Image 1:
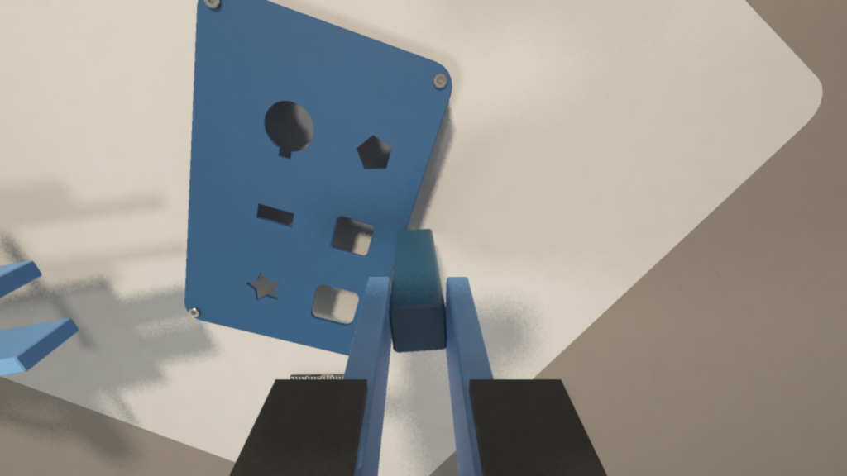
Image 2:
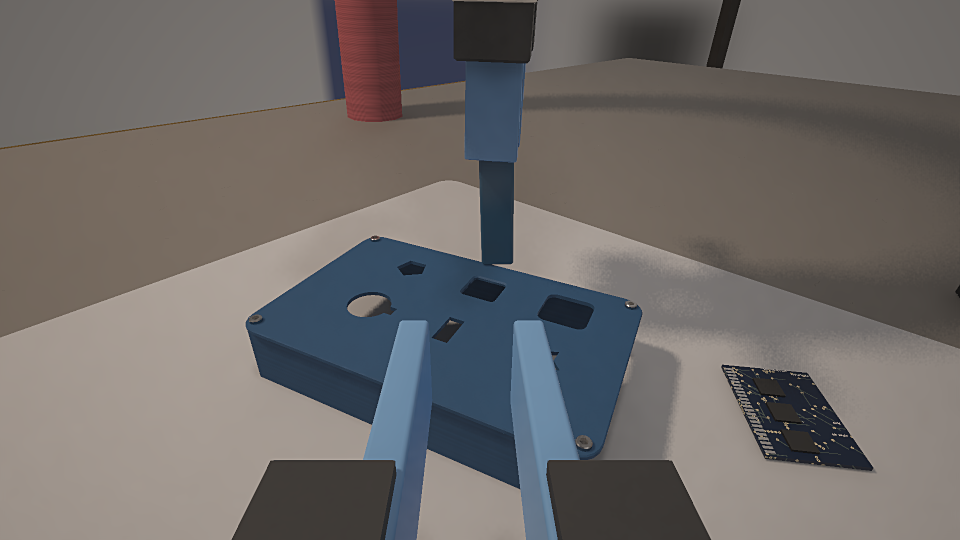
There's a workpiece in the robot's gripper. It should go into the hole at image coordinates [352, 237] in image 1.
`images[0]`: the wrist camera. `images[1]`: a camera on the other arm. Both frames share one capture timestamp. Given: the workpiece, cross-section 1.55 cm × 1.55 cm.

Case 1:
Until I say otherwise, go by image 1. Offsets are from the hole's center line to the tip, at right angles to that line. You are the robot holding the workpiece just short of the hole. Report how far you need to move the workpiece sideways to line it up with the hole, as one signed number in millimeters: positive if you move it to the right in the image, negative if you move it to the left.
-28.2 mm
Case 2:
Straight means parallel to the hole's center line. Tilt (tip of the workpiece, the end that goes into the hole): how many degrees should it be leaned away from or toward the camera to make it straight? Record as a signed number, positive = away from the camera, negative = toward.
-3°
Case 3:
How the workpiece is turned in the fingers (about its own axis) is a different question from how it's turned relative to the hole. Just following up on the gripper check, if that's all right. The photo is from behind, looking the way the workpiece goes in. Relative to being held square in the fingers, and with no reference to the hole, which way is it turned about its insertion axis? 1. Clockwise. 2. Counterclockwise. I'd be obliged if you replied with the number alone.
2
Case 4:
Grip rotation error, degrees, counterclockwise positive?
+4°
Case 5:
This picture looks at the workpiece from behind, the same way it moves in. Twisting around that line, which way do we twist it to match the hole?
Clockwise.
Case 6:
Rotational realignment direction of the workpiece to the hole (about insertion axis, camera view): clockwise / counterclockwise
clockwise
